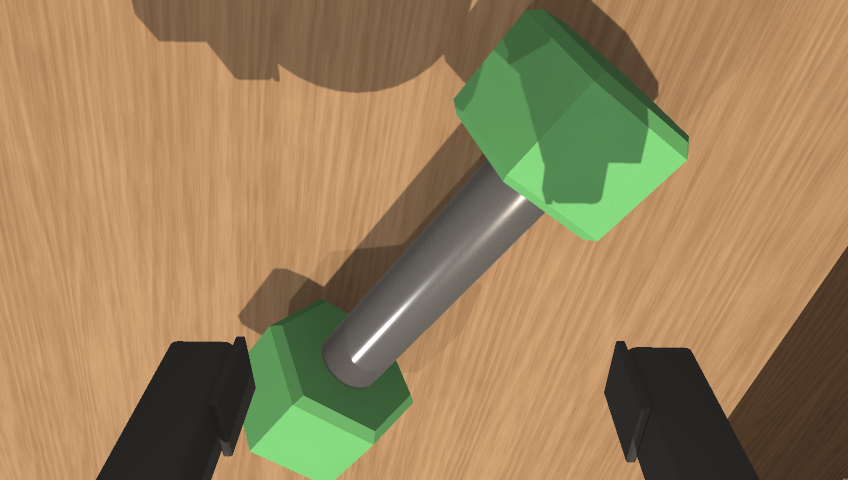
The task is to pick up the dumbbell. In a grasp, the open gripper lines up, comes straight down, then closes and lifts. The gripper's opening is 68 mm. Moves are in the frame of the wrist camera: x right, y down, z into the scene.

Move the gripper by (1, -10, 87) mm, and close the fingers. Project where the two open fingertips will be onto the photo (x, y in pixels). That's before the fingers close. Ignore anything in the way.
(330, 277) and (531, 279)

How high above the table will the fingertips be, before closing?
29 mm

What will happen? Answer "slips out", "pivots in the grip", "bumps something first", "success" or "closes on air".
slips out

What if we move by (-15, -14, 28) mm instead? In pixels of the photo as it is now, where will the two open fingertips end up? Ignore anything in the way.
(222, 278) and (508, 282)

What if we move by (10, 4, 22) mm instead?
(324, 358) and (624, 362)

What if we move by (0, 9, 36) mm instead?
(293, 367) and (563, 370)

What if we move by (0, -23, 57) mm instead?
(309, 242) and (546, 244)

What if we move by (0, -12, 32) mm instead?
(289, 285) and (568, 289)

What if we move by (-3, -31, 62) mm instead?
(302, 212) and (531, 215)
